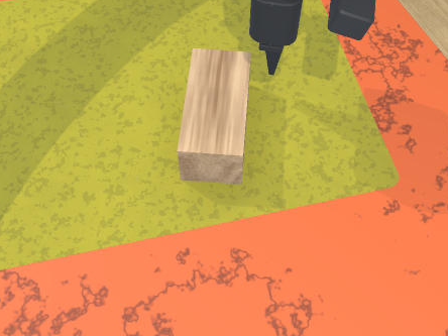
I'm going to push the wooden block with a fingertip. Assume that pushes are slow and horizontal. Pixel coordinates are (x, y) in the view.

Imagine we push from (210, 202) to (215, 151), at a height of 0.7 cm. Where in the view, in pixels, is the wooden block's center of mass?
(216, 114)

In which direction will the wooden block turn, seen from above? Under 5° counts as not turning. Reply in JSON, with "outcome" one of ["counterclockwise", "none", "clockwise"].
{"outcome": "none"}
